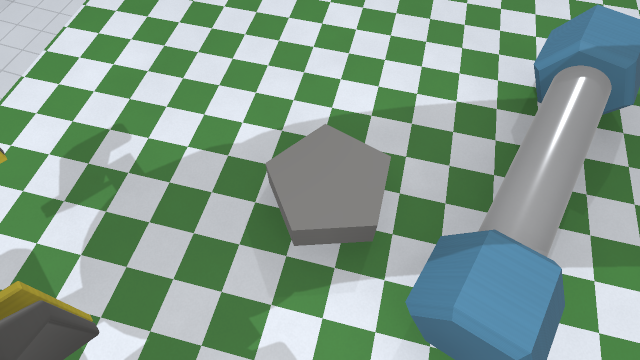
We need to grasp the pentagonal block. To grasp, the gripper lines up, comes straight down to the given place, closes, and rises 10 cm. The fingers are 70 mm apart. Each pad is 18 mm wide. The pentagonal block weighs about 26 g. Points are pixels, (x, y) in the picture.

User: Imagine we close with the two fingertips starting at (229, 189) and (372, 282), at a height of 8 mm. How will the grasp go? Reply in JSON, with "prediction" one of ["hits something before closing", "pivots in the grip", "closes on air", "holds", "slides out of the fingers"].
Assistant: {"prediction": "slides out of the fingers"}
